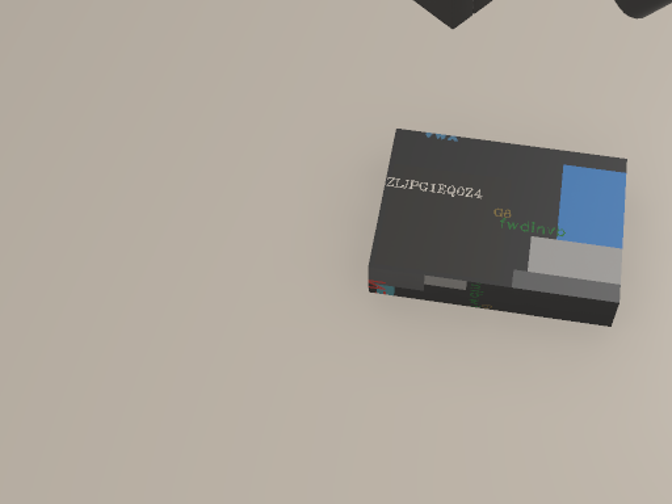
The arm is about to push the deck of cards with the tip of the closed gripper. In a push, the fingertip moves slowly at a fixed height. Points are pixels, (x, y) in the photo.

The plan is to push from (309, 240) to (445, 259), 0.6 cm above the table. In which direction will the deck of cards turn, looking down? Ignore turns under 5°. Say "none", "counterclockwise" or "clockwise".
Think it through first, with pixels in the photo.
In the photo, it goes mostly right.
The center of mass is at (500, 224). Projected to the push's height, it's at (499, 229).
The push's line passes below the center of mass.
Pushing right, below the center of mass, turns it counterclockwise.
Answer: counterclockwise
